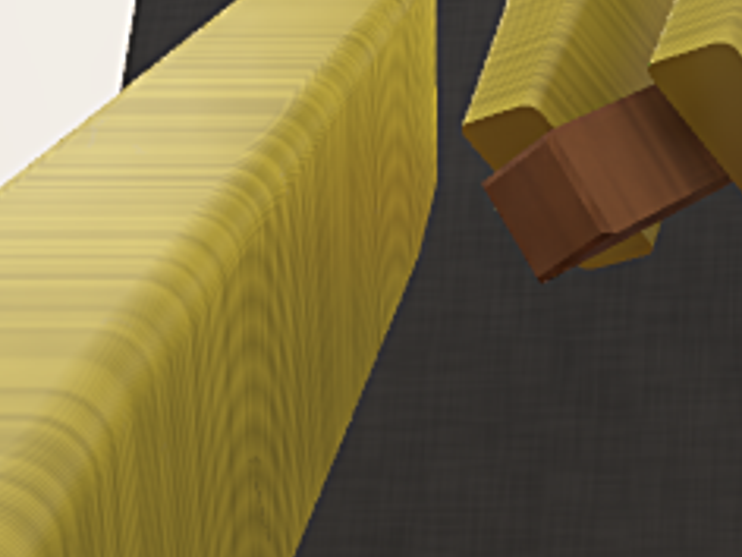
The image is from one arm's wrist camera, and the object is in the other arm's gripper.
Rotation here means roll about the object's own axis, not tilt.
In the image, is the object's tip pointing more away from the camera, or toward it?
toward

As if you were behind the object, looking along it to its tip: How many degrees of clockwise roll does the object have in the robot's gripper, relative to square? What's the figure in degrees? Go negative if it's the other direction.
+15

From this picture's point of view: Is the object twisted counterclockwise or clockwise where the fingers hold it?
counterclockwise

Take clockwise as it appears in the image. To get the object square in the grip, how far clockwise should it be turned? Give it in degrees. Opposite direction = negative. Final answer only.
+15
